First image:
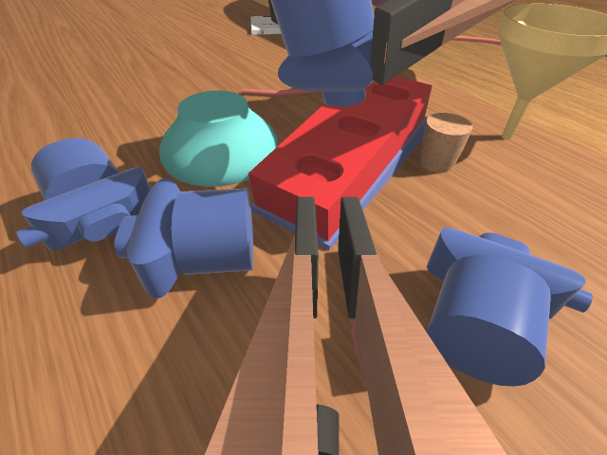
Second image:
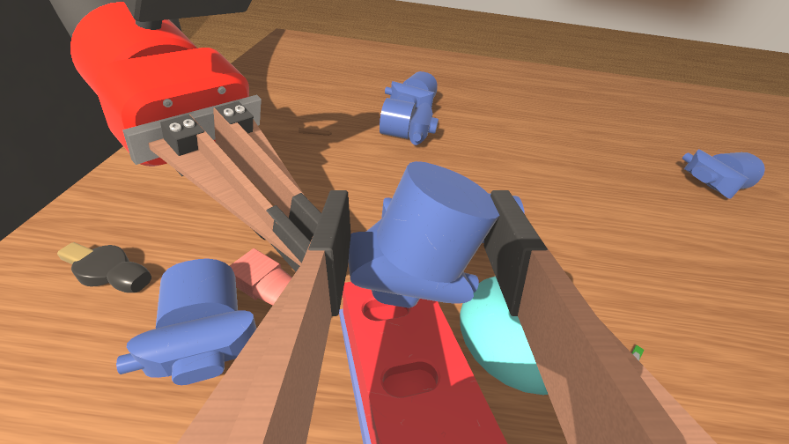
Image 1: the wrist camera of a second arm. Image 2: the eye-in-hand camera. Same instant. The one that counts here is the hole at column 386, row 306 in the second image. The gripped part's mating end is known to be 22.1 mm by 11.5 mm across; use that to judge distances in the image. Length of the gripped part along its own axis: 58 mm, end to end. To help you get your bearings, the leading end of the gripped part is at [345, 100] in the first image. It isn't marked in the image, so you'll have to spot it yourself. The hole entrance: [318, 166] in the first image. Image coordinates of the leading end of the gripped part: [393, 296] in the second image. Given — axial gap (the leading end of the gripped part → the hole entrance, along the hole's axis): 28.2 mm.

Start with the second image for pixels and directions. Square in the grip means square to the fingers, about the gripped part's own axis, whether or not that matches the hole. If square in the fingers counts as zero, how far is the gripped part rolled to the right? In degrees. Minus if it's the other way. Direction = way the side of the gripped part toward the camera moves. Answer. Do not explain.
11
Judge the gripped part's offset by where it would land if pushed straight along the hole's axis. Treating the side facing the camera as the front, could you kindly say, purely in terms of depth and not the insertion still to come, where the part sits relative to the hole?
In front of it
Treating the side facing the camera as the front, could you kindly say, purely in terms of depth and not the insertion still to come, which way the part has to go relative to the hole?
Toward the back
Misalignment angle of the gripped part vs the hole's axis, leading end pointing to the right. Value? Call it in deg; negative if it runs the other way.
-18
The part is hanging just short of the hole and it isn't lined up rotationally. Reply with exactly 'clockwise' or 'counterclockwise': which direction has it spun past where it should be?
clockwise
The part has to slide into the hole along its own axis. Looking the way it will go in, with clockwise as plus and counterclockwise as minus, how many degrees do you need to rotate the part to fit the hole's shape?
-6°
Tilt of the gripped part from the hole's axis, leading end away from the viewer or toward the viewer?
Toward
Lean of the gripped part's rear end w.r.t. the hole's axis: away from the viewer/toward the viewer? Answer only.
Away
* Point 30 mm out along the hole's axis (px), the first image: [316, 115]
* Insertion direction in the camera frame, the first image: [0.05, 0.63, 0.77]
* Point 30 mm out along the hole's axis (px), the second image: [390, 264]
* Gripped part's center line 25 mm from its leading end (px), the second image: [417, 254]
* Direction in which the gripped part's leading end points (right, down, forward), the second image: [-0.38, 0.79, 0.48]
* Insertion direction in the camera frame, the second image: [-0.07, 0.82, 0.57]
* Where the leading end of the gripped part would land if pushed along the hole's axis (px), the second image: [389, 337]
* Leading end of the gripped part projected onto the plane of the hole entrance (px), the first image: [343, 148]
